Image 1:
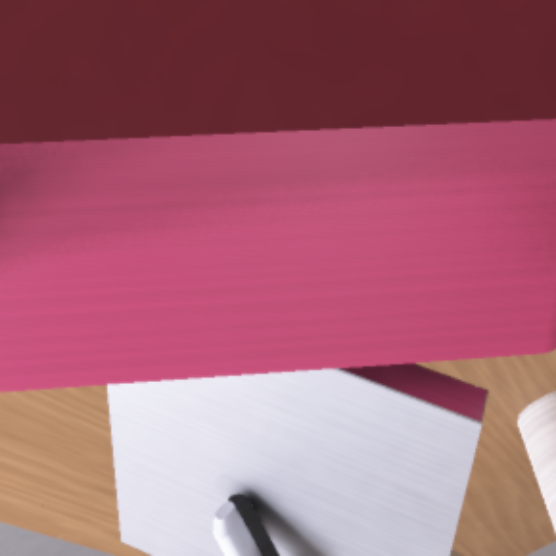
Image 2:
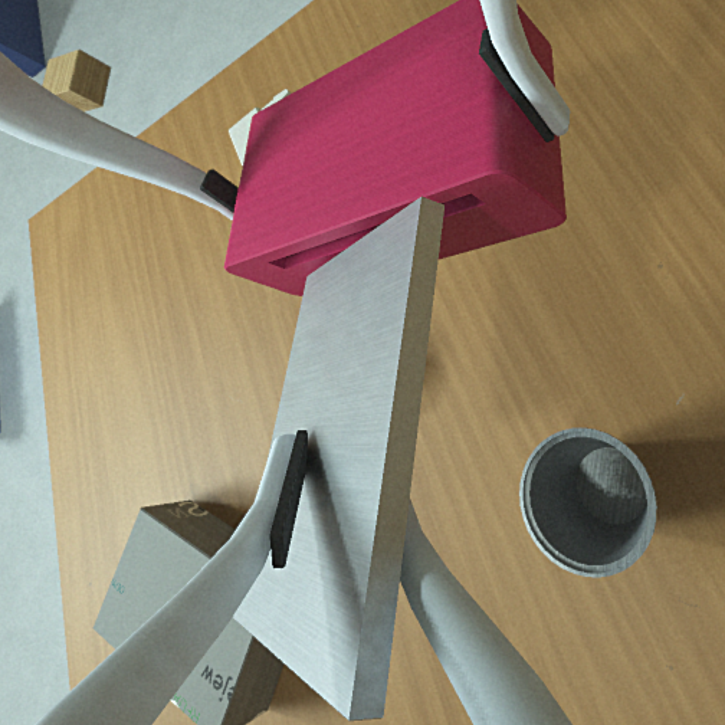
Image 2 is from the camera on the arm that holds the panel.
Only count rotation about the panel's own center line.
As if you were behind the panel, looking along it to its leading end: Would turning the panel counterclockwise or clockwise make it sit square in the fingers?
counterclockwise
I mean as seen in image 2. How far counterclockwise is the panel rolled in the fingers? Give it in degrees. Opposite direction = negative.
-28
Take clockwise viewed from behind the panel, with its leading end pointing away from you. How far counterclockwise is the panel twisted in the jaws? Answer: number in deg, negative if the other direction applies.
-28
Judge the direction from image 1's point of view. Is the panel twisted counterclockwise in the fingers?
yes
